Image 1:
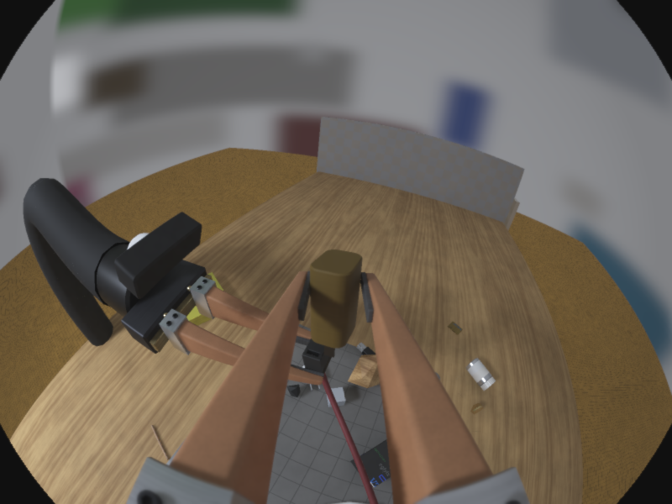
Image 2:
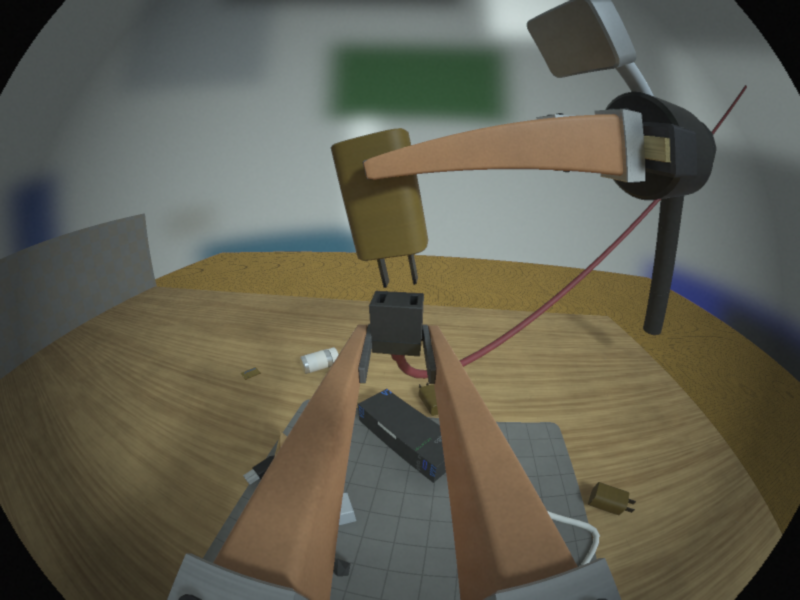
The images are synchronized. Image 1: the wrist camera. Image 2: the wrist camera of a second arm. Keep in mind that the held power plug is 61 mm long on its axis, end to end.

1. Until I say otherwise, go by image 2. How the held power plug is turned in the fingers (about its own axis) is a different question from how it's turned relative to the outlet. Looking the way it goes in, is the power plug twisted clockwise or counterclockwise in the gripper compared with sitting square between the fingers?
It's twisted clockwise in the gripper.
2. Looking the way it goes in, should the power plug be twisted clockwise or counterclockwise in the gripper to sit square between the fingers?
It should be twisted counterclockwise in the gripper.
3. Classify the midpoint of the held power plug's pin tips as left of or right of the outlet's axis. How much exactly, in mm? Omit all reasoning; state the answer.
1.5 mm right
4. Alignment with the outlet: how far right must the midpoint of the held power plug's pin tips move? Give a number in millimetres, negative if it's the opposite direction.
-1.5
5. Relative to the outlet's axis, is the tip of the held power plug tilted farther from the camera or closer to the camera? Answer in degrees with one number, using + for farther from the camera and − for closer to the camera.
-1.3
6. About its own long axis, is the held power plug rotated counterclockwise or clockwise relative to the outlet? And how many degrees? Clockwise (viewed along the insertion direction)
1.5° clockwise
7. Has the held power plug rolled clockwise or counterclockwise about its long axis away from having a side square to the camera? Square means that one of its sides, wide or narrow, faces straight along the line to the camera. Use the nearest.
Clockwise
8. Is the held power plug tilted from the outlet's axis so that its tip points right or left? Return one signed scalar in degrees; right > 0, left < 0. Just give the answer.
10.7
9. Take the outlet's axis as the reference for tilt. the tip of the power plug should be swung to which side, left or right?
left
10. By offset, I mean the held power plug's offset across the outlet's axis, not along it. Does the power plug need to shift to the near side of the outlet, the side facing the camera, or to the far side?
near
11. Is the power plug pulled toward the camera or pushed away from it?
pushed
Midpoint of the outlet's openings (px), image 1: [317, 345]
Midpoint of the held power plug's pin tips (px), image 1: [333, 349]
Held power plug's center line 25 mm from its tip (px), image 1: [334, 318]
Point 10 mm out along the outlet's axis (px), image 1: [315, 336]
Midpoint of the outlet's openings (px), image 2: [397, 298]
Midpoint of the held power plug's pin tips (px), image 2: [401, 283]
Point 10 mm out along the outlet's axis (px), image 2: [397, 275]
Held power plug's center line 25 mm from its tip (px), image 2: [389, 226]
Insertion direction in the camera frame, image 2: [0.00, 0.88, 0.48]
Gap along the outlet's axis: 1.4 mm
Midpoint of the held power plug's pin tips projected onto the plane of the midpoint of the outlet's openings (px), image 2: [401, 286]
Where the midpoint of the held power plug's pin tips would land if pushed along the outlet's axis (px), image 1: [333, 350]
